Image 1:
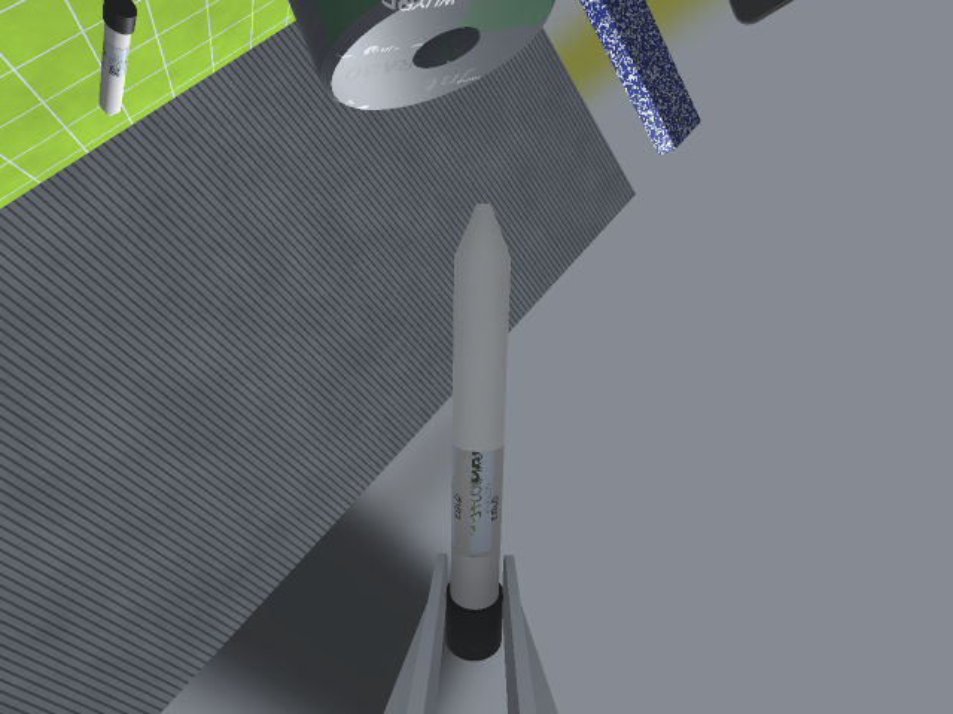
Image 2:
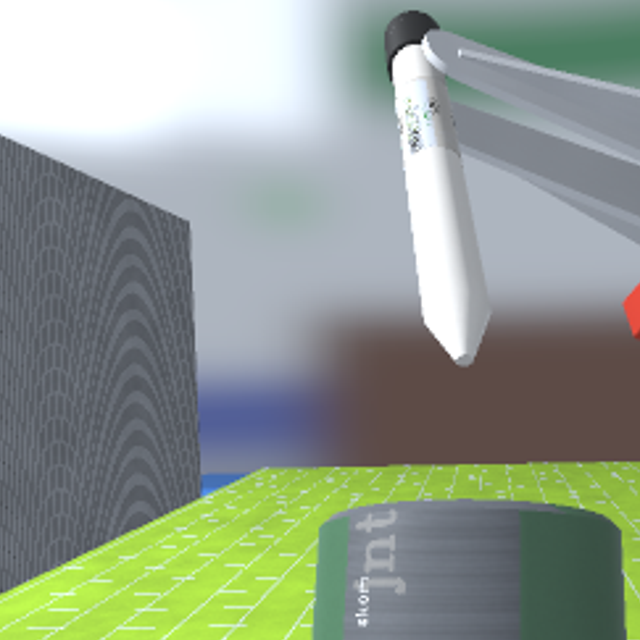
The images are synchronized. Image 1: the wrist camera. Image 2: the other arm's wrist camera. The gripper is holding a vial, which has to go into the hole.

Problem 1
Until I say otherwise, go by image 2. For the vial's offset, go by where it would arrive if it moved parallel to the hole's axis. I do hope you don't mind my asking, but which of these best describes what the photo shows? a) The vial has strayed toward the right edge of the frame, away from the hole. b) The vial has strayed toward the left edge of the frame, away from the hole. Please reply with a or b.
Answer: b

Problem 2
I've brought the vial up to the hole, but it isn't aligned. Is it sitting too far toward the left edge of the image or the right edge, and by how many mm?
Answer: The left edge, 3.7 mm

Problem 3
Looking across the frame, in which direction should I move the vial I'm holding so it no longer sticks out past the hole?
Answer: To the right.

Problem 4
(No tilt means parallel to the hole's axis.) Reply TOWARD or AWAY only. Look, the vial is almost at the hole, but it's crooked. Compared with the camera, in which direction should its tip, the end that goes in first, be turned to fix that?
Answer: AWAY

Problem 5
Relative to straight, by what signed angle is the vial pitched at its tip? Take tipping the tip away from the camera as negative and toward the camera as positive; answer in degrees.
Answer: +20°

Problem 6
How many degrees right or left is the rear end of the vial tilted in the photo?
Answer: 8° left.

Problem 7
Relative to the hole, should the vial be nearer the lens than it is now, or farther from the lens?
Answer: Nearer

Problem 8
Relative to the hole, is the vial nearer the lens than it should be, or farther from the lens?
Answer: Farther

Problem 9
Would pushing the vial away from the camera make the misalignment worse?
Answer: Yes
